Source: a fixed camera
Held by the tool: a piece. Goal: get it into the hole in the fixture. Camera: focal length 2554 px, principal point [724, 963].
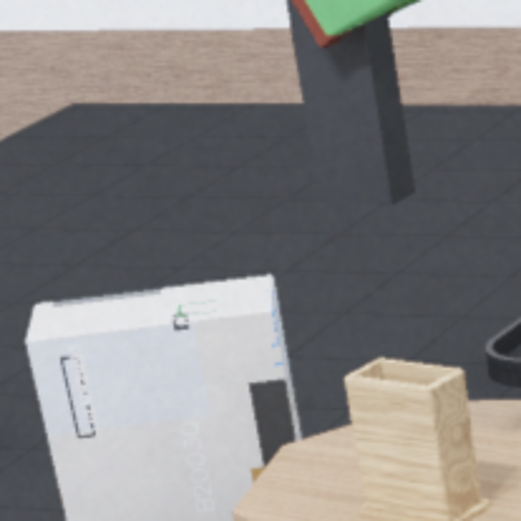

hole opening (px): [404, 373]
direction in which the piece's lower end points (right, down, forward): [0.08, 0.82, 0.56]
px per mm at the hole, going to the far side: 1.3
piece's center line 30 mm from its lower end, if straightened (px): [348, 70]
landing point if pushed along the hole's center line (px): [394, 372]

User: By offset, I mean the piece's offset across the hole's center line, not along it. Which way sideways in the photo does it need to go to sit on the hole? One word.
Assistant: right

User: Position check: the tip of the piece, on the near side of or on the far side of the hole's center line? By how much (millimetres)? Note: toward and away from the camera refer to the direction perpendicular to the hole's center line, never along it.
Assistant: far side, 1.8 mm

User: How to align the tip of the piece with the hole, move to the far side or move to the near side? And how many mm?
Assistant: near side, 1.8 mm

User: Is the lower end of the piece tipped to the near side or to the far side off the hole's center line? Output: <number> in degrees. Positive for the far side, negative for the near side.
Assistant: 2
